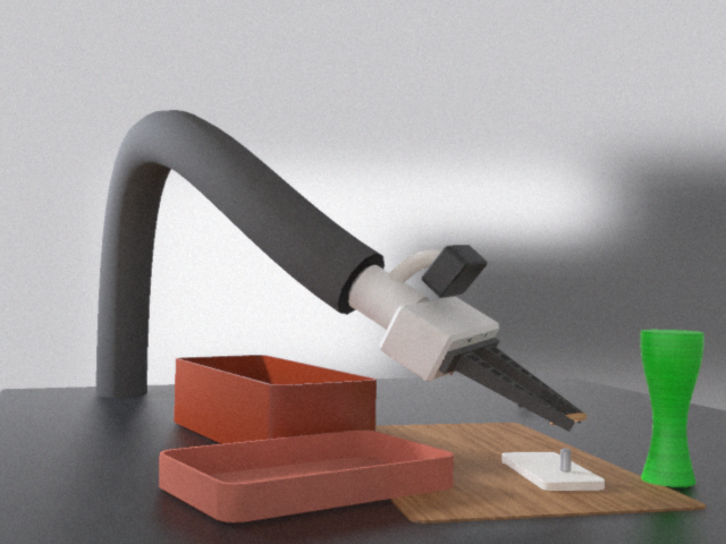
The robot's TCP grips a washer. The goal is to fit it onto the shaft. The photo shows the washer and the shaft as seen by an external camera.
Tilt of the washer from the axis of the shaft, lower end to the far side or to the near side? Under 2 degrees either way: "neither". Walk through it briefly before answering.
If it were straight, the washer would be seen about 81° from end-on
It's seen about 95° from end-on
Its upper end leans 95 - 81 = 14° to the far side, so its lower end points to the near side
Final answer: Near side
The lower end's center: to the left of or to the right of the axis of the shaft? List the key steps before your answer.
Lower end at (568, 421), shaft at (565, 449)
Gap along the axis ≈ 19.1 mm
Pushed straight on, it lands at (568, 447)
Its miss has a component of 2.2 px right
Scale that way ≈ 1.38 px/mm
Offset = 2.2 / 1.38 = 1.6 mm
Final answer: Right
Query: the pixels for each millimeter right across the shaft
1.4
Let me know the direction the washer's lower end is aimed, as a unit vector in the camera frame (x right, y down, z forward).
[0.14, 0.95, -0.27]
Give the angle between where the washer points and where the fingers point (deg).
47 degrees
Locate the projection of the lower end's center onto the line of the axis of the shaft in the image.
(566, 423)
